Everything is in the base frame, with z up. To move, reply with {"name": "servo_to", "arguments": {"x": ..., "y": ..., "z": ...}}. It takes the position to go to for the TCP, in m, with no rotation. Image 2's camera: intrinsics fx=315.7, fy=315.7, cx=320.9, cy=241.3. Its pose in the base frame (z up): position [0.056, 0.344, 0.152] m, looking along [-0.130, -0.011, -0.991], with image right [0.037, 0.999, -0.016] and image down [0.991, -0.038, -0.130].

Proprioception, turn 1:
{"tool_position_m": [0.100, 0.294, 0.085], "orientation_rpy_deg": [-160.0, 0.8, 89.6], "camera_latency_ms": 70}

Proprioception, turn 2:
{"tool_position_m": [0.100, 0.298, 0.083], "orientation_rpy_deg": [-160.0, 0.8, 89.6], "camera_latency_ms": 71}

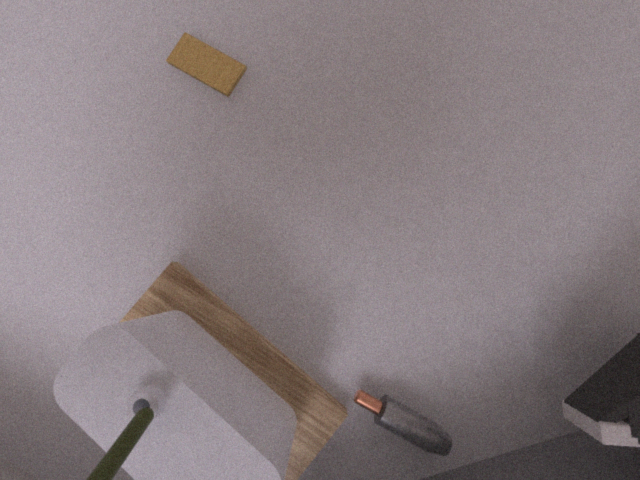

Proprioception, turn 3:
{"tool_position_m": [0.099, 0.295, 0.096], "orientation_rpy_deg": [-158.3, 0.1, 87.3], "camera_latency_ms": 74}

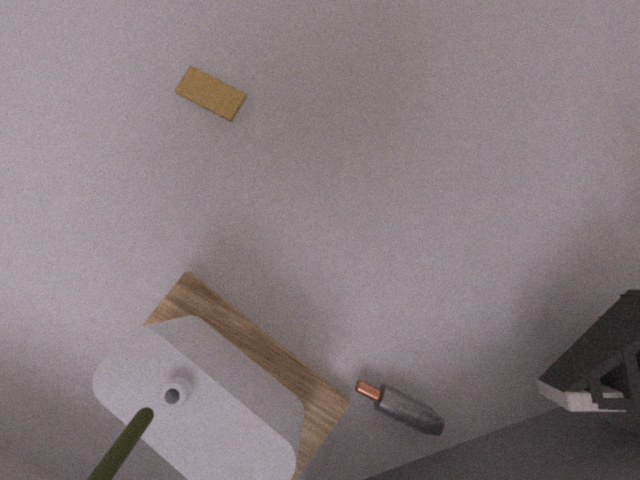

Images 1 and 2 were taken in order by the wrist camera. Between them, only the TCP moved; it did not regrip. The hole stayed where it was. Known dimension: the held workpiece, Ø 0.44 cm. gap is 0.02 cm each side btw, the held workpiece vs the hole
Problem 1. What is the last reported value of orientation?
[-158.3, 0.1, 87.3]

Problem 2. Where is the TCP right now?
[0.099, 0.295, 0.096]

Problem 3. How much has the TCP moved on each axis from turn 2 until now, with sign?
[-0.001, -0.003, 0.013]
